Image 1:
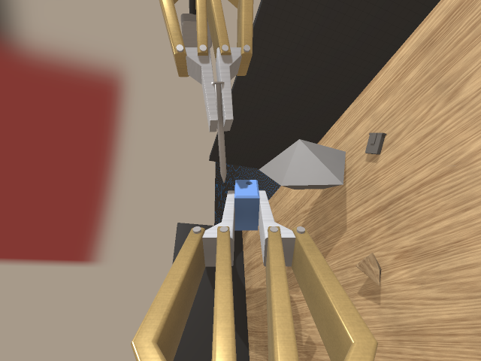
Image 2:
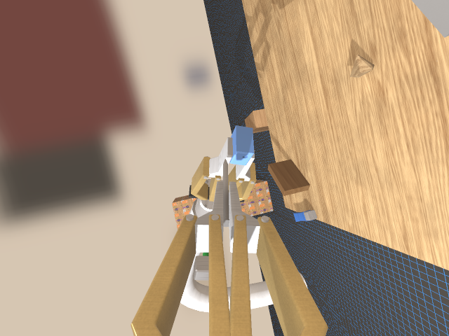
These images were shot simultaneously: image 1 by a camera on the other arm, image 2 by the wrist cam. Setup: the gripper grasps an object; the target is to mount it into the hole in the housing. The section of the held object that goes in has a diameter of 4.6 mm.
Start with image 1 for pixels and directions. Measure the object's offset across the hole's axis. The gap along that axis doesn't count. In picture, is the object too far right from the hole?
No
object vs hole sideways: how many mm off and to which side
19.0 mm, left
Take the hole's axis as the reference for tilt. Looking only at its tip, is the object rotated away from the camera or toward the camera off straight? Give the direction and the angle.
Toward the camera, 17.4°
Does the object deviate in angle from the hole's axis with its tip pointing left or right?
right
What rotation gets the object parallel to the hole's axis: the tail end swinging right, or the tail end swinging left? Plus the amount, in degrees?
right, 2.5°
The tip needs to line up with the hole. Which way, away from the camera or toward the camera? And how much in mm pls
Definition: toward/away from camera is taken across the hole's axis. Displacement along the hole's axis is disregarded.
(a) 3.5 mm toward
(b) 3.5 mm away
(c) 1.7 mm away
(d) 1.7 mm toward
b
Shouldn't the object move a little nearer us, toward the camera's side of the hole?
No
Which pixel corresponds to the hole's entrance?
(249, 183)
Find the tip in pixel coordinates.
(224, 182)
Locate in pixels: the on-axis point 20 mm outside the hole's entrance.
(249, 159)
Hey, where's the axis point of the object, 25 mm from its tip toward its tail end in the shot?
(221, 149)
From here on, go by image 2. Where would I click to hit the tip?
(225, 159)
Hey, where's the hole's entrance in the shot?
(245, 157)
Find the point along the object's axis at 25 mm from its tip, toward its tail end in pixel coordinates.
(225, 178)
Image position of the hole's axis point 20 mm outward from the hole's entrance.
(245, 175)
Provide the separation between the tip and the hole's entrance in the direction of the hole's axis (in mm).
2.8 mm
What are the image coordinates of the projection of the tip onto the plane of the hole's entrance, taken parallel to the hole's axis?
(225, 156)
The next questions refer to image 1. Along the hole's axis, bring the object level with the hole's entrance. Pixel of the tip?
(224, 185)
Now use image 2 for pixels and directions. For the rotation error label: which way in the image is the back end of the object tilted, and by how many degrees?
Right, 2.0°
